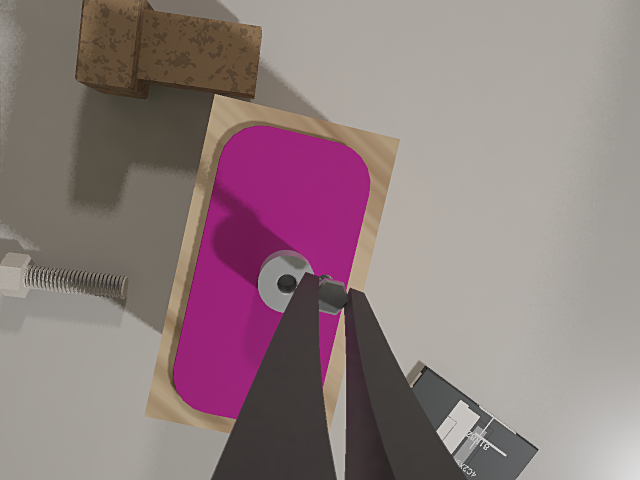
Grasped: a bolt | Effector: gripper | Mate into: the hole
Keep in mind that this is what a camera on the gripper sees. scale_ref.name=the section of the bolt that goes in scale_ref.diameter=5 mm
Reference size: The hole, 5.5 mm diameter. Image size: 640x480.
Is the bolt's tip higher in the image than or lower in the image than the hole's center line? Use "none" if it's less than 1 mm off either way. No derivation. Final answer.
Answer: higher

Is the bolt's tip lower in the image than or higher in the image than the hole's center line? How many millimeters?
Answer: higher, 1.3 mm
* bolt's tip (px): (324, 283)
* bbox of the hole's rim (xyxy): [277, 274, 296, 293]
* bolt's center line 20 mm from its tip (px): (330, 295)
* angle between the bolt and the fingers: 12.9°

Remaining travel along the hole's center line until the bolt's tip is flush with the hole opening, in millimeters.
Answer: Can't tell exactly from nearly end-on: about 1 to 21 mm. A side view would help.
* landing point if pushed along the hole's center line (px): (322, 279)
